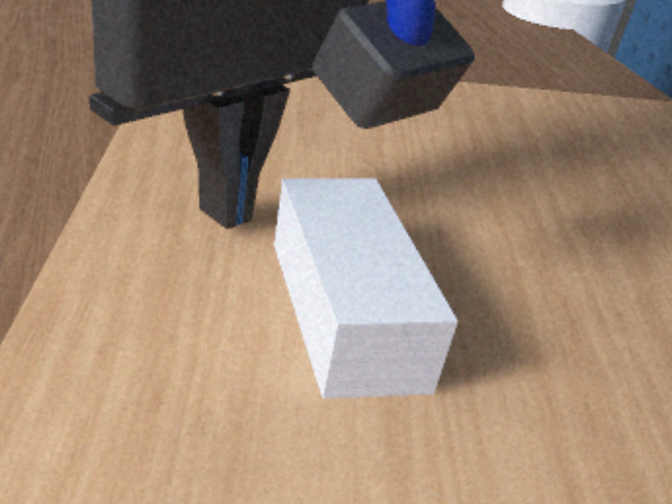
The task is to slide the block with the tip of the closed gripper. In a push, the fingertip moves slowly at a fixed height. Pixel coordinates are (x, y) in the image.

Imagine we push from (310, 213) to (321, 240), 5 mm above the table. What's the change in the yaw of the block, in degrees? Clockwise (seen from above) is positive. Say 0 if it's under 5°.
0
